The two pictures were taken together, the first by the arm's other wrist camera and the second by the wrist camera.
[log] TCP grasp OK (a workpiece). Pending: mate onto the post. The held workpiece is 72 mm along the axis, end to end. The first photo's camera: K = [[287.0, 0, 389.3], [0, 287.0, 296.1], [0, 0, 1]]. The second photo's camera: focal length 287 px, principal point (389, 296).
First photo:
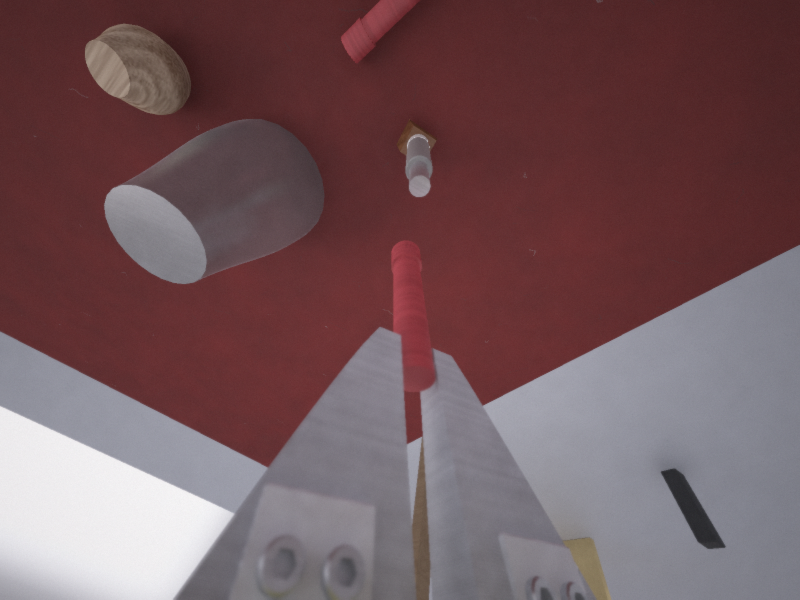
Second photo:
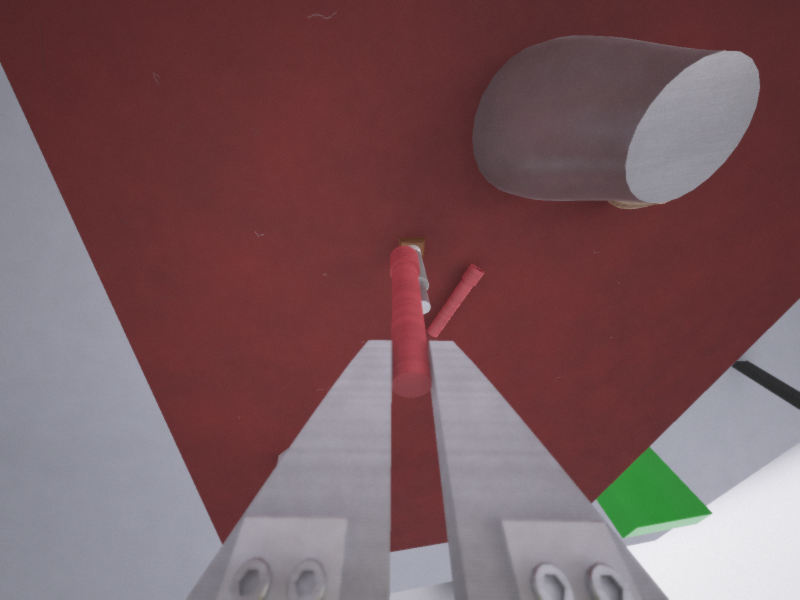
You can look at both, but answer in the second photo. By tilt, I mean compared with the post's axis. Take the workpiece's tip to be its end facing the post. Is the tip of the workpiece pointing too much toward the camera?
Yes
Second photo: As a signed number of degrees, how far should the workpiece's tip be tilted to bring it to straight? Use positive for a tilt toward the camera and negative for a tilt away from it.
-4°
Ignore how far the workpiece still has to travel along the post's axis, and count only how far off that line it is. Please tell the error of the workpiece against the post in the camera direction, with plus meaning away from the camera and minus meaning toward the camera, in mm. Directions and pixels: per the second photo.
-30.9 mm
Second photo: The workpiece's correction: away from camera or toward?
Away from the camera.
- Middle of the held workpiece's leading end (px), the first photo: (405, 253)
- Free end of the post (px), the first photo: (419, 186)
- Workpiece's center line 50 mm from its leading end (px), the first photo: (410, 324)
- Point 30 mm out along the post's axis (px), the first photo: (420, 217)
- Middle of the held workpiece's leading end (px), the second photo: (404, 258)
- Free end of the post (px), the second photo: (422, 307)
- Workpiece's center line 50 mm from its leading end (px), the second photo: (408, 329)
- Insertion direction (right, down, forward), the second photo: [-0.01, -0.54, 0.84]
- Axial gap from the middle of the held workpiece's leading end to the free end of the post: 0.6 mm
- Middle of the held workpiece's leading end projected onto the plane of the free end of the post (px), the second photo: (404, 257)
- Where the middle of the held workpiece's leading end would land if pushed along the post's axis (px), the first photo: (405, 252)
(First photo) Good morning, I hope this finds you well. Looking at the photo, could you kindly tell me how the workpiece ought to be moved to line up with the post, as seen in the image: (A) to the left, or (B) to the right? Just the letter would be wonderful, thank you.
B
